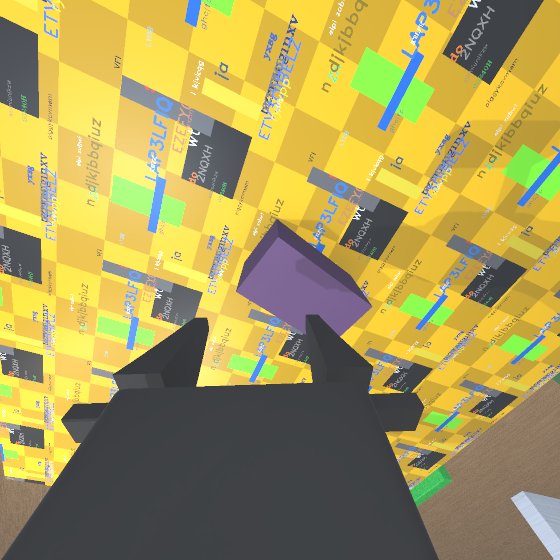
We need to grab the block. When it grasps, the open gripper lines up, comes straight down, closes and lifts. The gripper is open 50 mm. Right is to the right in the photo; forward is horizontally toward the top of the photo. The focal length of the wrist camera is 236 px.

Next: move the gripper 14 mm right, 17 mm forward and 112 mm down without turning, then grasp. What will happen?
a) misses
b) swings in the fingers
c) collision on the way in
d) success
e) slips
e

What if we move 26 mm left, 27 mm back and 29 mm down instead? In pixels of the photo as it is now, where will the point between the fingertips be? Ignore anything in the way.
[222, 328]

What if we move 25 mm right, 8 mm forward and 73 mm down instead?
[294, 256]

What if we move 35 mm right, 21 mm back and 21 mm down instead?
[315, 327]

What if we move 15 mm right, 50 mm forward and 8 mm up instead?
[289, 228]

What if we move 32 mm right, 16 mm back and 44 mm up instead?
[335, 424]

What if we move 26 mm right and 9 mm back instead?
[305, 334]

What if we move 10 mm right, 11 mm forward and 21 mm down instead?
[276, 284]

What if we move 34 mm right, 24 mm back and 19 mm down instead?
[314, 333]
